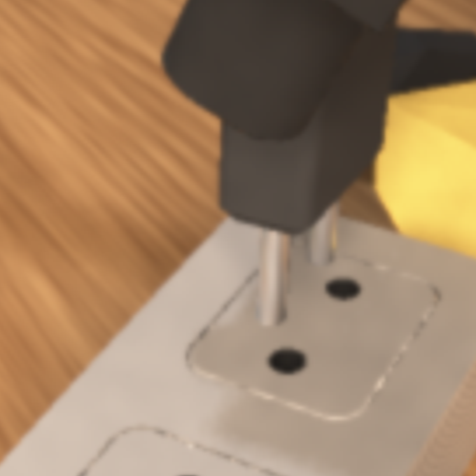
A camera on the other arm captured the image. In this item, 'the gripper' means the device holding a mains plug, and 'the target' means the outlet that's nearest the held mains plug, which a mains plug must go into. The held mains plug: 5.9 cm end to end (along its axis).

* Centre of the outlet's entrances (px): (316, 323)
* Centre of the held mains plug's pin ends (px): (296, 289)
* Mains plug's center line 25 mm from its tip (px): (308, 137)
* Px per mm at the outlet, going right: 6.7
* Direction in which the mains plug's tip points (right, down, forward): [-0.06, 0.74, 0.67]
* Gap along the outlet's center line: 4.0 mm
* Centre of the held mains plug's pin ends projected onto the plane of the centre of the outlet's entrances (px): (295, 310)

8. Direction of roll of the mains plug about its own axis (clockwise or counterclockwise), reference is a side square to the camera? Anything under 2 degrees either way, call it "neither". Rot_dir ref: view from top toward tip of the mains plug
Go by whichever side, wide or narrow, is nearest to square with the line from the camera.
Clockwise

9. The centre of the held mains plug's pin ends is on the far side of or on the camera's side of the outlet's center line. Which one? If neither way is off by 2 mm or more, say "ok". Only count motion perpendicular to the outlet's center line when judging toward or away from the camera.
Far side

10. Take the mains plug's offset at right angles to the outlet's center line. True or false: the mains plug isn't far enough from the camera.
False

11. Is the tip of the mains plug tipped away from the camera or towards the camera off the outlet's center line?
Towards

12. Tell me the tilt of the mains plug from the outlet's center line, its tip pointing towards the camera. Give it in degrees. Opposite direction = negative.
+7

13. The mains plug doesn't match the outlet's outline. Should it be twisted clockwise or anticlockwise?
clockwise

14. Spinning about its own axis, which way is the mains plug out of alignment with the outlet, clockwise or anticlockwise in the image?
It's out anticlockwise.

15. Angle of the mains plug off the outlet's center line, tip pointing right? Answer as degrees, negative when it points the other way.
-3

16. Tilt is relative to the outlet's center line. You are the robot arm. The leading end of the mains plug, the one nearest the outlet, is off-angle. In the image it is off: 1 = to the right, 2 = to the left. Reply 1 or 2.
2
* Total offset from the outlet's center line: 4.4 mm
